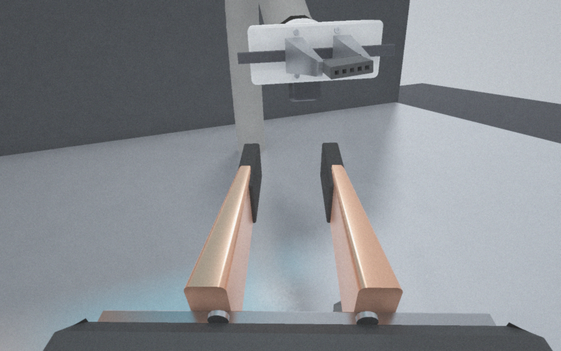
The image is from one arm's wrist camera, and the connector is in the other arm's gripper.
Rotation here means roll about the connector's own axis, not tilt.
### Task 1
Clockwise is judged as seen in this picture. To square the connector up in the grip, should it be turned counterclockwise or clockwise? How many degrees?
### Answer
Clockwise, 6°
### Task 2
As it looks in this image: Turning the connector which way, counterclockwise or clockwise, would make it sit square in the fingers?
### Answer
Clockwise
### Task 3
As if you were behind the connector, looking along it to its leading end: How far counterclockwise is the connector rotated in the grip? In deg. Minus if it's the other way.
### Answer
-6
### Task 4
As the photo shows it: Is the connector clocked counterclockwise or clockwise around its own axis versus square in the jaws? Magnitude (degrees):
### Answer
Counterclockwise, 6°
